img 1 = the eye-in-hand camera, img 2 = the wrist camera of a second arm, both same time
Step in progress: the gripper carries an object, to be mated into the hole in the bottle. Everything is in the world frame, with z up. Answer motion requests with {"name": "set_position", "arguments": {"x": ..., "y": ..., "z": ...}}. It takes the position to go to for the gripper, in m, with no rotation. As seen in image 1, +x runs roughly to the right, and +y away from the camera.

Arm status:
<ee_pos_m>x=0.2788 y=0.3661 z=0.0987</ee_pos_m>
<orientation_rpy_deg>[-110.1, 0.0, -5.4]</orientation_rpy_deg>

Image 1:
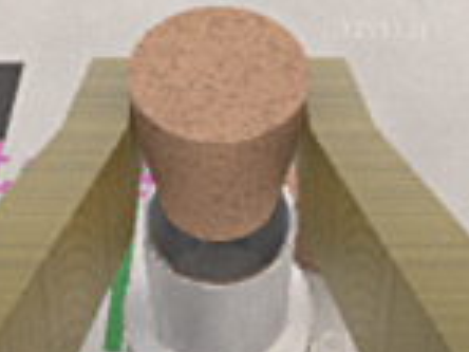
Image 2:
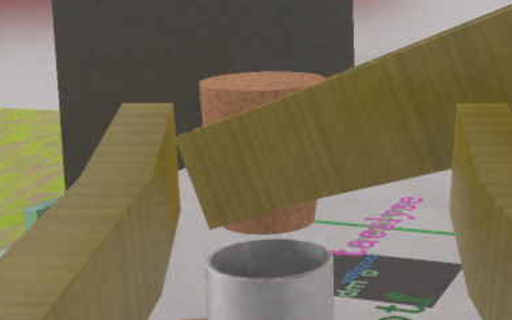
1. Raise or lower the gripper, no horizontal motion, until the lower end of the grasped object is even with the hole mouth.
{"name": "set_position", "arguments": {"x": 0.2788, "y": 0.3661, "z": 0.0891}}
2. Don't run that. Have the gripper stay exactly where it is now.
{"name": "set_position", "arguments": {"x": 0.2788, "y": 0.3661, "z": 0.0987}}
